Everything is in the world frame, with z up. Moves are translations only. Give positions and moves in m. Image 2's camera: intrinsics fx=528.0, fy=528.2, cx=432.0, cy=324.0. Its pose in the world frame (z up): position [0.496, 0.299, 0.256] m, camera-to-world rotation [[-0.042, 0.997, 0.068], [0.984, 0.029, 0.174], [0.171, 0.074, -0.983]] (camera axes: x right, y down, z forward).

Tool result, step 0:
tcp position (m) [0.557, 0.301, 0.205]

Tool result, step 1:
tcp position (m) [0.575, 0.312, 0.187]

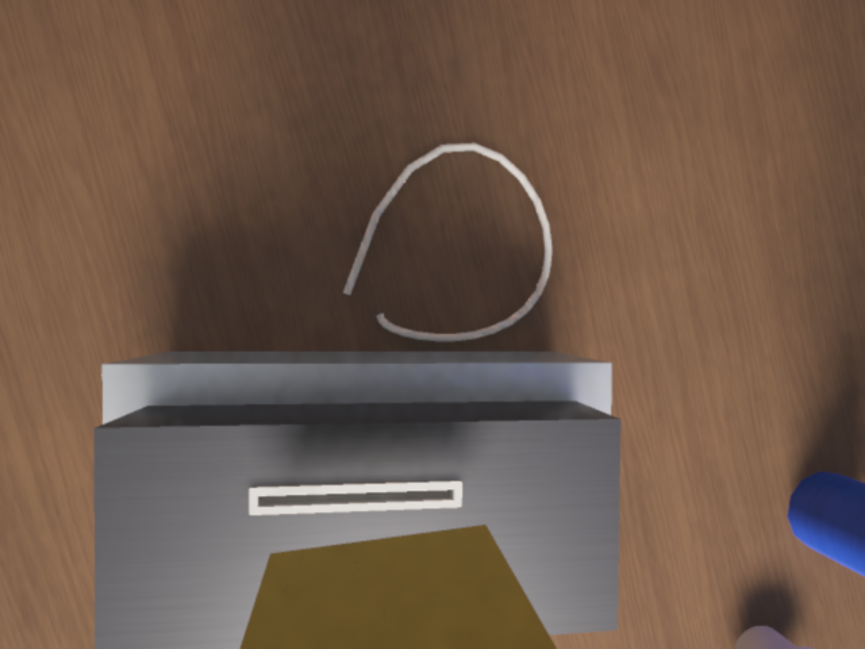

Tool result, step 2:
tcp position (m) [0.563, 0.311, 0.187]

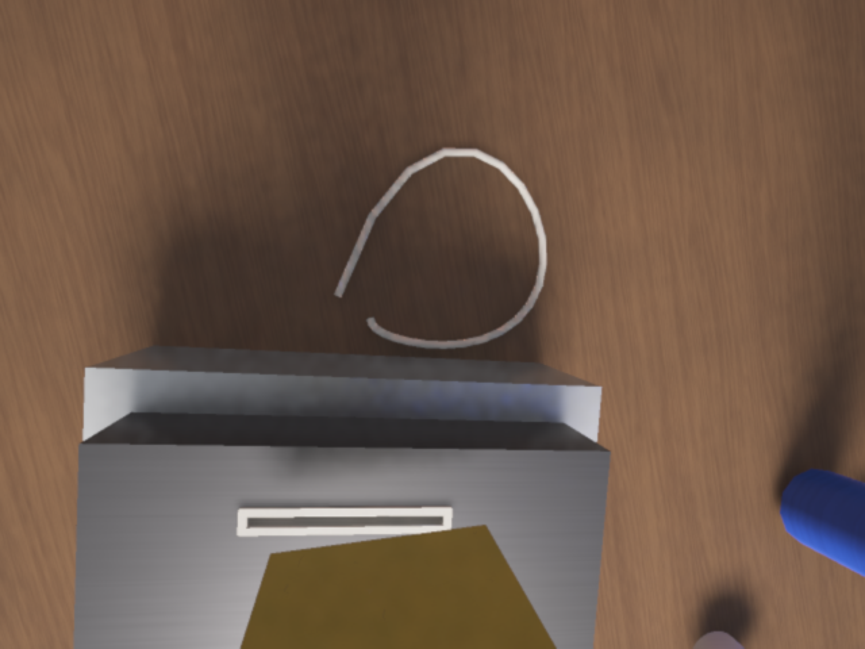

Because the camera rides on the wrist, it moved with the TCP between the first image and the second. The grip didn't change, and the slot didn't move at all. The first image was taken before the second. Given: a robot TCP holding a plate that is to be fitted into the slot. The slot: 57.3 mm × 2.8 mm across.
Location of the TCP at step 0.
[0.557, 0.301, 0.205]
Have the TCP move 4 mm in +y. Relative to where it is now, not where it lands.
[0.000, 0.004, 0.000]
